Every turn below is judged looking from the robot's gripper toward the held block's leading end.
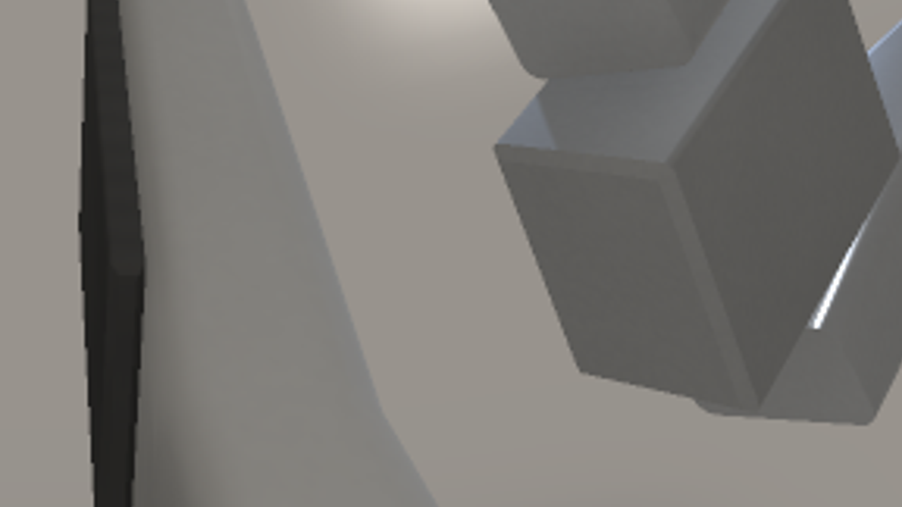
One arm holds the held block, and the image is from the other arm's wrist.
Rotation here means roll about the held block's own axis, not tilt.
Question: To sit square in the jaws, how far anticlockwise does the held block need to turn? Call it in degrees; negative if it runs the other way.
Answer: -8.2
